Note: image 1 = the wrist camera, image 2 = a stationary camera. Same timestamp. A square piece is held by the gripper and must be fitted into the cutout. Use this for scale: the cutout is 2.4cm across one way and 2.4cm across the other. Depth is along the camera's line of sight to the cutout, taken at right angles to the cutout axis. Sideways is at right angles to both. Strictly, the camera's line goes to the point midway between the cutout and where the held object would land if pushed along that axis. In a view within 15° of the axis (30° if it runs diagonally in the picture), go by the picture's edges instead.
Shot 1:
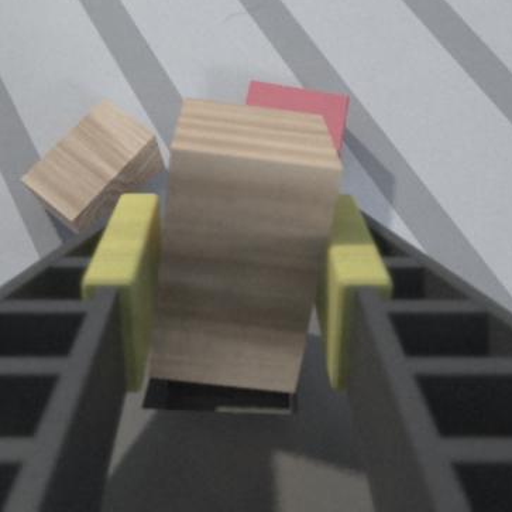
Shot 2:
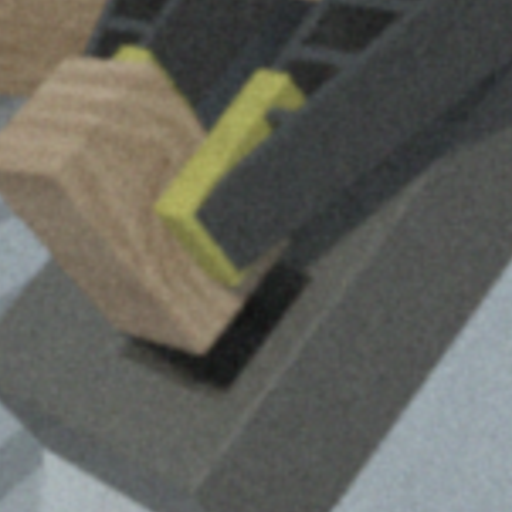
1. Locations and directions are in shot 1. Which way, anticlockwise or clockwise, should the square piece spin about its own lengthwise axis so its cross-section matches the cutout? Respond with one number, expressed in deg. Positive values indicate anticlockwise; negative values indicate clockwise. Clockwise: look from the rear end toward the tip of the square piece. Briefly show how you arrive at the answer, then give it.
Across its tip, its midline runs from [156, 330] to [289, 344]
Matched to the cutout, that would run from [157, 328] to [289, 346]
So it's rolled about 3° anticlockwise
So: -3
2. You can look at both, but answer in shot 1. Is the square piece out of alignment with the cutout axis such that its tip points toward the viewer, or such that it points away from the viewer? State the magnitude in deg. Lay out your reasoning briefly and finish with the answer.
Tip at [223, 337]
30 mm back along its center line: [249, 171]
If it were straight, that would be at [221, 166]
The difference has a component of 3.7 px toward the viewer
At about 2.37 px/mm, that's 3.7 / 2.37 = 1.6 mm
Its rear end leans asin(1.6 / 30) = 3° that way, so its tip points away from the viewer
So: 3° away
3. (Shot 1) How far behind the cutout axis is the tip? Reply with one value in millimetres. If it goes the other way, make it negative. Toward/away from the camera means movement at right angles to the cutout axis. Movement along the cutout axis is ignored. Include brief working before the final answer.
Shot 1: tip at [223, 337], cutout at [224, 361]
Shot 2: tip at [201, 285], cutout at [213, 316]
Let g be the gap along the axis, d the offset away from shot 1's camera, and s the offset to the right in shot 1
s ≈ -0.1 mm
In shot 1 it looks 3.8 mm out along the axis: 0.79 g + 0.61 d = 3.8
In shot 2 it looks 1.4 mm across the axis (right is positive): -0.92 d - 0.39 s = 1.4
Solving: g = 6.0 mm, d = -1.5 mm
So: -1.5
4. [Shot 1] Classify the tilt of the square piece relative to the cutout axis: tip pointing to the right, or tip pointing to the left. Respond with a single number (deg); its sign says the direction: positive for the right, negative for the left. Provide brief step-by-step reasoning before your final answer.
Tip at [223, 337]
30 mm back along its center line: [249, 171]
If it were straight, that would be at [221, 166]
The difference has a component of 27.0 px to the right
At about 6.81 px/mm, that's 27.0 / 6.81 = 4.0 mm
Its rear end leans asin(4.0 / 30) = 8° that way, so its tip points to the left
So: -8
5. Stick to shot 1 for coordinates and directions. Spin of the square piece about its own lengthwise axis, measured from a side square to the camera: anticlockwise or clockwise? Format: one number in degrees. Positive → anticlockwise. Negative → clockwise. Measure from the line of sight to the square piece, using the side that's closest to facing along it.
4
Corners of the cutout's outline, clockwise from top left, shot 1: [164, 319], [292, 322], [298, 414], [141, 409]
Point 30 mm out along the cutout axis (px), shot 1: [222, 198]
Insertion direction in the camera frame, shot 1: [0.00, 0.94, 0.35]
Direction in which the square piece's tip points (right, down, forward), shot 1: [-0.13, 0.91, 0.39]
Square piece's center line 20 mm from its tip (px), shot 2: [125, 194]
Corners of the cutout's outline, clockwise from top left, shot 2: [209, 237], [315, 276], [219, 403], [117, 354]
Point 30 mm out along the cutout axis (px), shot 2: [111, 192]
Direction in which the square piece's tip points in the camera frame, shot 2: [0.57, 0.70, 0.42]
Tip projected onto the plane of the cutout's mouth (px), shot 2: [219, 308]
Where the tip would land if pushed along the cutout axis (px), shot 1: [223, 367]
